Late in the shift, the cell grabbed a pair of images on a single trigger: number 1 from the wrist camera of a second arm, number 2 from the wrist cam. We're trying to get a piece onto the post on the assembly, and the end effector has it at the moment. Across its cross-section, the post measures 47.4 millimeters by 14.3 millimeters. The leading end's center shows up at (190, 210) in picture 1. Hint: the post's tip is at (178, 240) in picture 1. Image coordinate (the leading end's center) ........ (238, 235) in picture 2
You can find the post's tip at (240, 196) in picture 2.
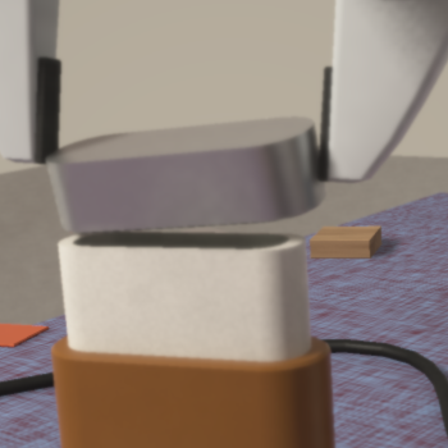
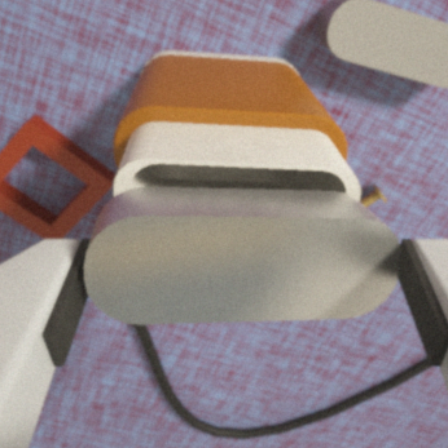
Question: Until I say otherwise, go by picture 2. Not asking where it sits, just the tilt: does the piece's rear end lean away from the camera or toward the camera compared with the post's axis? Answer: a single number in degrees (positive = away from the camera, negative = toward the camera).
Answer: -8
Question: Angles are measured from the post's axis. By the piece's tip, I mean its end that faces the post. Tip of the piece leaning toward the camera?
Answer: No
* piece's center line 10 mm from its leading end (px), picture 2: (248, 260)
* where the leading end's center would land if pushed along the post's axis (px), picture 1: (192, 233)
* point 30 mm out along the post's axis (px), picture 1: (165, 74)
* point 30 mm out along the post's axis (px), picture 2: (258, 303)
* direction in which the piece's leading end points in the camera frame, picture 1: [0.19, 0.92, 0.33]
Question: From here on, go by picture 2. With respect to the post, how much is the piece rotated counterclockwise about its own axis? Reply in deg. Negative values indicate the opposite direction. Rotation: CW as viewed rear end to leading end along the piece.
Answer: -1
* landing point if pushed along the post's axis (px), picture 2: (237, 223)
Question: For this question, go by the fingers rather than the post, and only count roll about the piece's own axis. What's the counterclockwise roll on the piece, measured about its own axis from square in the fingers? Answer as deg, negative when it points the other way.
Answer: -5
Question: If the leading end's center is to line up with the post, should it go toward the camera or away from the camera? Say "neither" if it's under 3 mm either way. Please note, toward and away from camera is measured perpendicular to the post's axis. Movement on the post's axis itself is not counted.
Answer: toward
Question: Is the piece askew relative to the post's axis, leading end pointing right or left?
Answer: left
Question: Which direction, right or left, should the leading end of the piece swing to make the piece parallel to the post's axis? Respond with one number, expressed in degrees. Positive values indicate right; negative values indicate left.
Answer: +6
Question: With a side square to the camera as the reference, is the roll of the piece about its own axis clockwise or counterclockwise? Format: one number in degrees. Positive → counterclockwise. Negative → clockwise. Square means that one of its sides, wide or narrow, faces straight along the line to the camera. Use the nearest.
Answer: -23
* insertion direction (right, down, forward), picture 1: [0.07, 0.97, 0.22]
